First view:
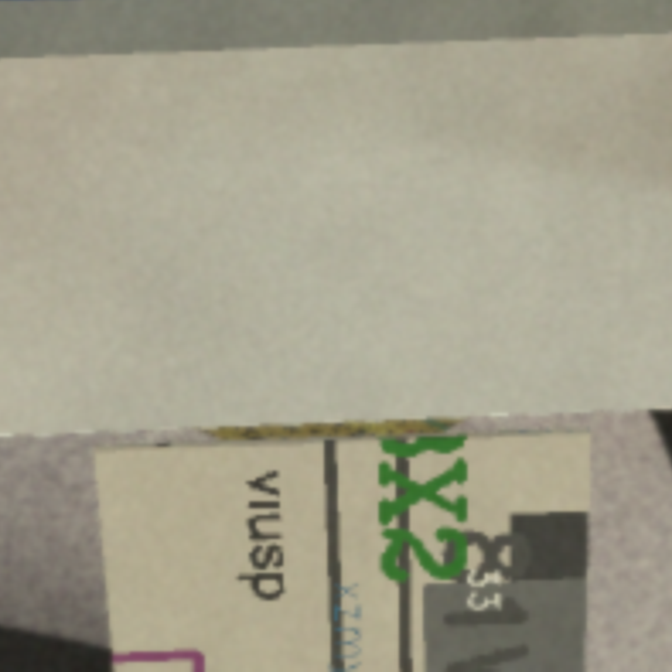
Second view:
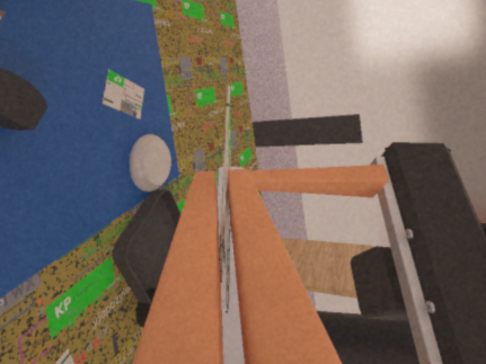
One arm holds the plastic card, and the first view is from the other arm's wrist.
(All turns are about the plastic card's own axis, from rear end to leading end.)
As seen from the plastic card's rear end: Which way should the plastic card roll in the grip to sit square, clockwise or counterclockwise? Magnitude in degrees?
counterclockwise, 6.4°
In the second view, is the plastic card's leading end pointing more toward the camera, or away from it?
away
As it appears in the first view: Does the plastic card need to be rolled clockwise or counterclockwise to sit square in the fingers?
clockwise
